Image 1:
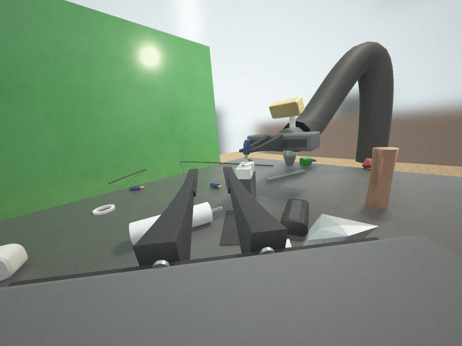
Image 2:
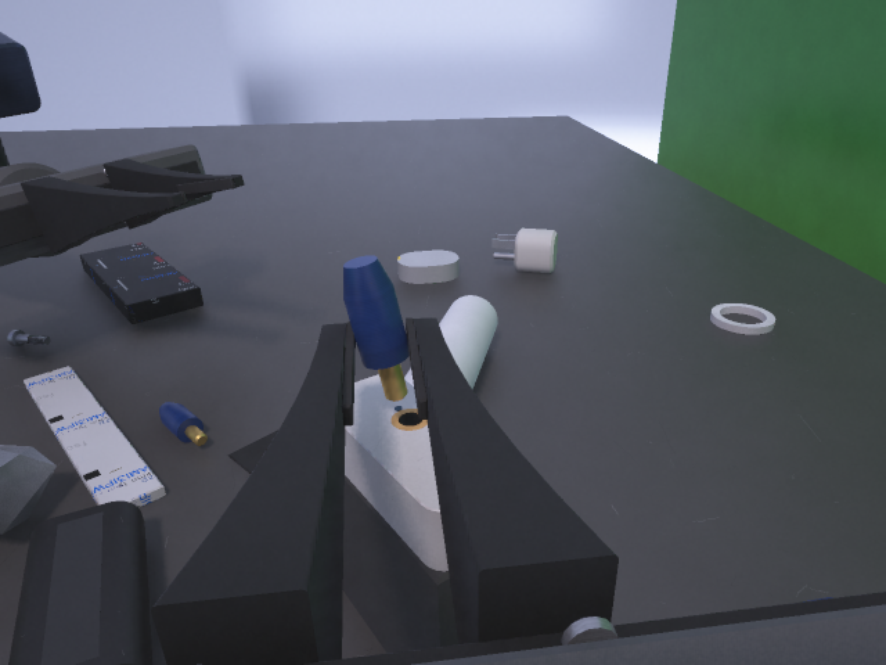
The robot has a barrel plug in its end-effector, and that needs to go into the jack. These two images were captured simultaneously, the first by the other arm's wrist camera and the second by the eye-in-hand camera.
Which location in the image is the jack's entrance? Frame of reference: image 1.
[243, 165]
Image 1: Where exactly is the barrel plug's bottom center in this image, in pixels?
[245, 159]
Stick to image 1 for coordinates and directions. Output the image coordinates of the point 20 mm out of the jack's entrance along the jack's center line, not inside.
[242, 154]
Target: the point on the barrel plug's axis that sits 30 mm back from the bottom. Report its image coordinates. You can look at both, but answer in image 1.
[247, 142]
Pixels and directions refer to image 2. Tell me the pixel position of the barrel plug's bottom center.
[397, 397]
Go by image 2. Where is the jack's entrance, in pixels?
[410, 419]
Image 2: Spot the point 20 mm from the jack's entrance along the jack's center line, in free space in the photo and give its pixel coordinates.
[406, 349]
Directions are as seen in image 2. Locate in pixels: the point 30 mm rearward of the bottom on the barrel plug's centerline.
[365, 281]
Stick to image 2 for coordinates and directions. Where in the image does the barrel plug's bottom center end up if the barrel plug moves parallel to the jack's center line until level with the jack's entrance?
[399, 429]
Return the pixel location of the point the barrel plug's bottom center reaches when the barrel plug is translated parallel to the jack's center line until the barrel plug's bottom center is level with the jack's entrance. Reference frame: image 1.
[246, 165]
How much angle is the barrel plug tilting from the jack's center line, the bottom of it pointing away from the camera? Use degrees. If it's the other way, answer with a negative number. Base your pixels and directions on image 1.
8
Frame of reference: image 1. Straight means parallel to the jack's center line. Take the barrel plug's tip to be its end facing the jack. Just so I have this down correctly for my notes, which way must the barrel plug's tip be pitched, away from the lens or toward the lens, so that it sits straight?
Toward
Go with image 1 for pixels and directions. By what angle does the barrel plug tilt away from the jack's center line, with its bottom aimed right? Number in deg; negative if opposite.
-6
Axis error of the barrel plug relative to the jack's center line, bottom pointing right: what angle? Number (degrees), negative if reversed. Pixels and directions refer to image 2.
10
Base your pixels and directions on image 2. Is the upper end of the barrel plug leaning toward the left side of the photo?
Yes
